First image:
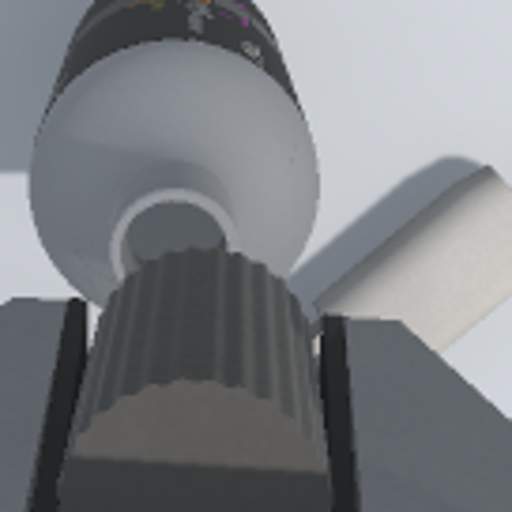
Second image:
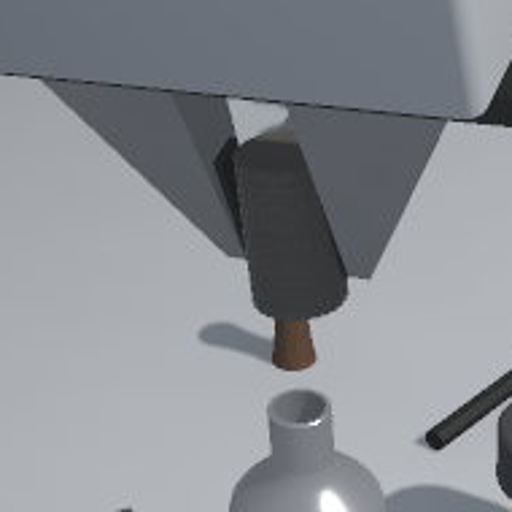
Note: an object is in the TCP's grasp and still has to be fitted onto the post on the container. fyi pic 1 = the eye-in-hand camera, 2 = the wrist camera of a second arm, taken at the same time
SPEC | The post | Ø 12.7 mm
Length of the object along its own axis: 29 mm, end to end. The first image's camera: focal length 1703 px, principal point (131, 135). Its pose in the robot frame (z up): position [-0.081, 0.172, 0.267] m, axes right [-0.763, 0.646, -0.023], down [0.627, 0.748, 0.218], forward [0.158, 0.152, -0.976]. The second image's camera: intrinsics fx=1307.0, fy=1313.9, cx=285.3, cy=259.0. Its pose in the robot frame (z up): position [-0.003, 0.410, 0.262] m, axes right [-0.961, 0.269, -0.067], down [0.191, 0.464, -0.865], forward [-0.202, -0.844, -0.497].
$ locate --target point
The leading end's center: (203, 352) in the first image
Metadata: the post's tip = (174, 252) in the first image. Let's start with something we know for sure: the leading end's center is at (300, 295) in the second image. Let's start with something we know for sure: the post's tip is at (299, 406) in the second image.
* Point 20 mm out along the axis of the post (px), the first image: (174, 320)
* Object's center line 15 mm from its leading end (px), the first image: (199, 423)
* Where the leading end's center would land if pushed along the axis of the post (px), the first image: (198, 258)
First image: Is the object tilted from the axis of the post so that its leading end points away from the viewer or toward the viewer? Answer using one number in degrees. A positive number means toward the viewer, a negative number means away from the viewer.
0
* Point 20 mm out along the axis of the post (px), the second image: (292, 320)
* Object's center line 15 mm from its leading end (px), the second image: (292, 223)
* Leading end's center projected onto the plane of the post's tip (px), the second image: (308, 410)
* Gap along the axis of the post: 0.0262 m
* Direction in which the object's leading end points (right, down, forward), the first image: [0.06, -0.22, 0.97]
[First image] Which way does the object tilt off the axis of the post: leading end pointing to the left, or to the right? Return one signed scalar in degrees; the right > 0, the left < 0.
2
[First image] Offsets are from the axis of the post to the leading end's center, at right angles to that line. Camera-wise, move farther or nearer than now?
Nearer
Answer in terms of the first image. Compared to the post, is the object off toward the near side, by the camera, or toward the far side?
Toward the far side, 0.7 mm.
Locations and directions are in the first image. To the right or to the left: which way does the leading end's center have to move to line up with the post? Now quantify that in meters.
0.0023 m left
